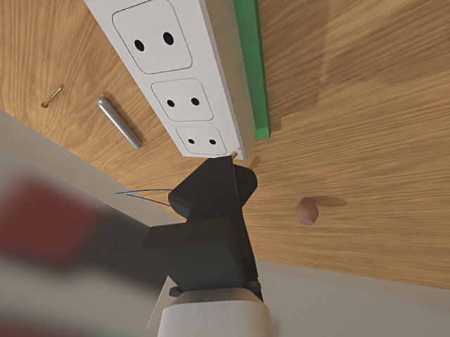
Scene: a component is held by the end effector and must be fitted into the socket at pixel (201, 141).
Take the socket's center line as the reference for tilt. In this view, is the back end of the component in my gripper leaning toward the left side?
Yes

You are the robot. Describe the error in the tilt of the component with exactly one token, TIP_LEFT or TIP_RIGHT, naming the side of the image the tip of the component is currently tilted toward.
TIP_RIGHT

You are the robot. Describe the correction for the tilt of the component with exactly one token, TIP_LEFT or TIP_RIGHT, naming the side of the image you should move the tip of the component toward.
TIP_LEFT

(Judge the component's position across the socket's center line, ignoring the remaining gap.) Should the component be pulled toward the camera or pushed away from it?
pushed

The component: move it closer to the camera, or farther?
Farther

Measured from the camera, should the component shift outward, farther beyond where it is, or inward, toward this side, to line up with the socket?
Outward

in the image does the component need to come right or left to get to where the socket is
left

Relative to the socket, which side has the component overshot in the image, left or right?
Right
